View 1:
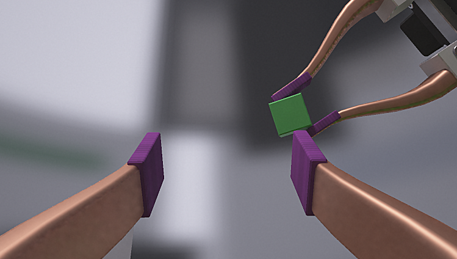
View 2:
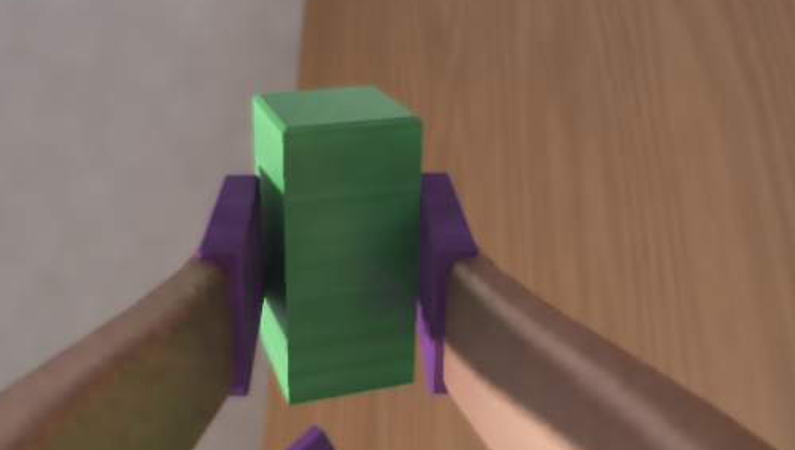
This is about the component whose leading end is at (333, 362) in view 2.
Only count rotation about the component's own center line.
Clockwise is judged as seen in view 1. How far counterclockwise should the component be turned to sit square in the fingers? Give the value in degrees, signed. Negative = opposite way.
16.4
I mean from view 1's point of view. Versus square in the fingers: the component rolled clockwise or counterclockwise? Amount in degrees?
Clockwise, 16.4°
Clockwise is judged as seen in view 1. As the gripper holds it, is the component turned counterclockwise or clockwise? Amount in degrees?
Clockwise, 16.4°
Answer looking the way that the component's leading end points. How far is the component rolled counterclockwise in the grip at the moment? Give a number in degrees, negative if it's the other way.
16.4
